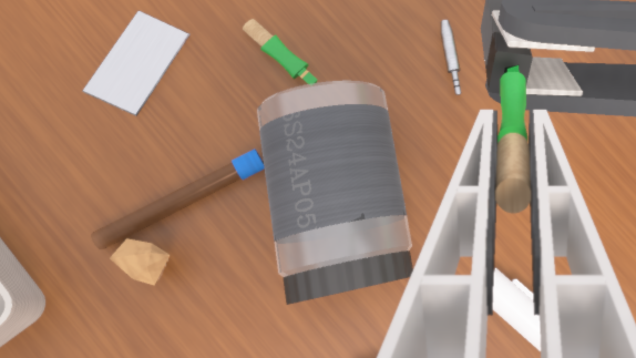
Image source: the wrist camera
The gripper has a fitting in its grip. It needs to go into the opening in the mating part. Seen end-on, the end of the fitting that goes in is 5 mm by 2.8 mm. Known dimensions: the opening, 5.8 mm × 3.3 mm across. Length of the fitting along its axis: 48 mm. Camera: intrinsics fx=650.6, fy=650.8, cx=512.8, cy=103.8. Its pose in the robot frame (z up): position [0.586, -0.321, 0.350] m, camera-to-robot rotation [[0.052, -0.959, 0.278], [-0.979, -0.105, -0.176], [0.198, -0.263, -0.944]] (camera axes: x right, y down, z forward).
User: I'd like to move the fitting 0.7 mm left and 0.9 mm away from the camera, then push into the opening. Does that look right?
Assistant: Not yet. Tilt the fitting's rear end 5.2° right and 2.5° away from the camera, pivoting on its tip. Roll it 12.0° clockwise, as seen from its rear end. Then make that move, and slide it straight in.
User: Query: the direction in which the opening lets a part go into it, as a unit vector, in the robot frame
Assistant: [0.73, 0.00, -0.68]
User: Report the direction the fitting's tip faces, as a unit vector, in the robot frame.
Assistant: [0.72, -0.10, -0.69]
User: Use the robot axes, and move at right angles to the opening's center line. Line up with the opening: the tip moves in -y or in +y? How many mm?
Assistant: 0.4 mm +y
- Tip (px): (513, 74)
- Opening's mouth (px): (510, 74)
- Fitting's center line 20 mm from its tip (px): (513, 116)
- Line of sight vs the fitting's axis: 27.4°
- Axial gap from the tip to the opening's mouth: 1.7 mm
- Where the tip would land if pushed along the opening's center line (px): (512, 70)
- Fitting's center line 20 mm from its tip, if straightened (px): (522, 118)
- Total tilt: 5.8°
